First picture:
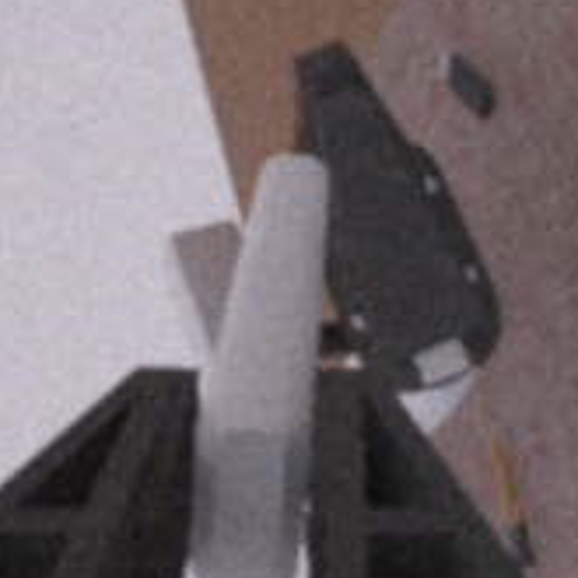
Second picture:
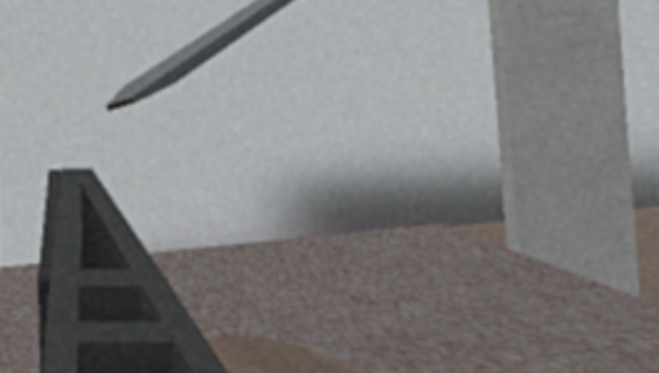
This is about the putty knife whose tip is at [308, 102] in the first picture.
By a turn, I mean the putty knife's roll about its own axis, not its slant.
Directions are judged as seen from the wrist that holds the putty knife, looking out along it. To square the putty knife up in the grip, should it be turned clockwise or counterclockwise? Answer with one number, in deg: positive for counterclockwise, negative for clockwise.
5.6
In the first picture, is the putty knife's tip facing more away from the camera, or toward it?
away
